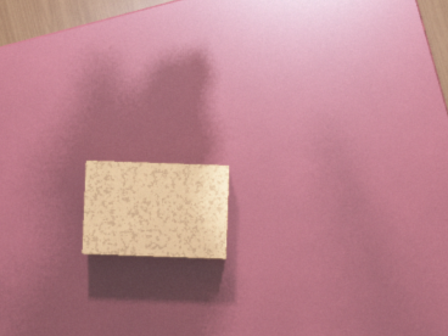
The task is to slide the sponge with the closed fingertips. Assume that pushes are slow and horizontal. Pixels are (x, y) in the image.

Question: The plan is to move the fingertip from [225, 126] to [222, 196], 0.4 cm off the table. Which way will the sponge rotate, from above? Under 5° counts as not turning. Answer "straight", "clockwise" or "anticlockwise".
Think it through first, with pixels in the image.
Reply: In the image, it goes mostly down.
The center of mass is at [157, 210].
The push's line passes right of the center of mass.
Pushing down, right of the center of mass, turns it clockwise.
Answer: clockwise
